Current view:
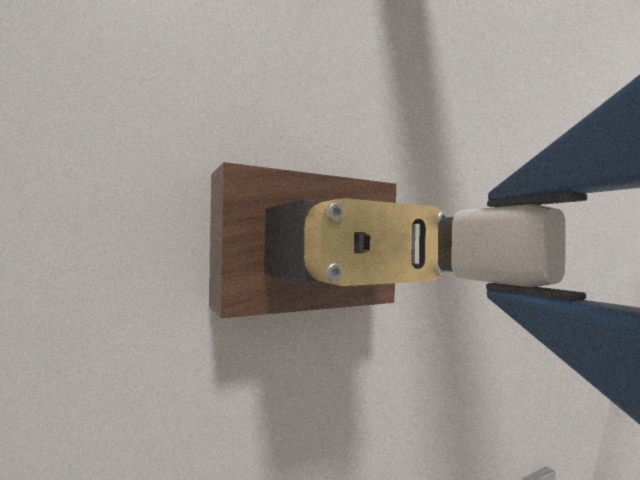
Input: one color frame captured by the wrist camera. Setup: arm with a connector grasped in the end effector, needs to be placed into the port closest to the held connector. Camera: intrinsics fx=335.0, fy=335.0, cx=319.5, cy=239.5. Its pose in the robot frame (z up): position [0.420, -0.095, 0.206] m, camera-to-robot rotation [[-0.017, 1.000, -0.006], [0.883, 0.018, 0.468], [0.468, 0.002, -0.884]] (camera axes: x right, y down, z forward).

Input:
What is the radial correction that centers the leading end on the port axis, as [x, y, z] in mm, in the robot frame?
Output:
[0.0, 0.0, 0.0]
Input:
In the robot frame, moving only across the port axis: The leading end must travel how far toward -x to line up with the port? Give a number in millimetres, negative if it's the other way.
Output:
0.0
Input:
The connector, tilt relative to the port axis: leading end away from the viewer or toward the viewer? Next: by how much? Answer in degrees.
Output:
0.0°
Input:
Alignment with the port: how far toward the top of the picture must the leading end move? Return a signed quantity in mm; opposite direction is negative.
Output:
0.0
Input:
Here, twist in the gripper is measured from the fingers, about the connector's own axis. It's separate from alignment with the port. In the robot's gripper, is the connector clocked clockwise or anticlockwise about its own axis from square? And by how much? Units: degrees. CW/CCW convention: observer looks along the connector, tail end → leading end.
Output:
0.0°
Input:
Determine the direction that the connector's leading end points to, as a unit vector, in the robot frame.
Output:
[0.00, 0.00, -1.00]
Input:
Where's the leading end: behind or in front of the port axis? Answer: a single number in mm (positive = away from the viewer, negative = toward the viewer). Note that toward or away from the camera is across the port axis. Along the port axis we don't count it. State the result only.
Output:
0.0
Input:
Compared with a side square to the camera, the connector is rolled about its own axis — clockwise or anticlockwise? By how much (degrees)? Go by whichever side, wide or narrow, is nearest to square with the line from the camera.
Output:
0.0°
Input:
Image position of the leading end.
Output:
(444, 244)
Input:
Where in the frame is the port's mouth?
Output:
(418, 243)
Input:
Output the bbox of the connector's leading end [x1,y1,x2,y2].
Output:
[437, 217, 451, 270]
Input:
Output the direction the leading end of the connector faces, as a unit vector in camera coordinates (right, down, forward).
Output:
[-0.47, 0.00, 0.88]
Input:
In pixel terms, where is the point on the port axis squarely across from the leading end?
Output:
(444, 244)
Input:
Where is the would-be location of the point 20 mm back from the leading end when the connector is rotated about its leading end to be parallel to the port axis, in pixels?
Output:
(490, 244)
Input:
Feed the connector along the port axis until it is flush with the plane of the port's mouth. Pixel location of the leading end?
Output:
(418, 243)
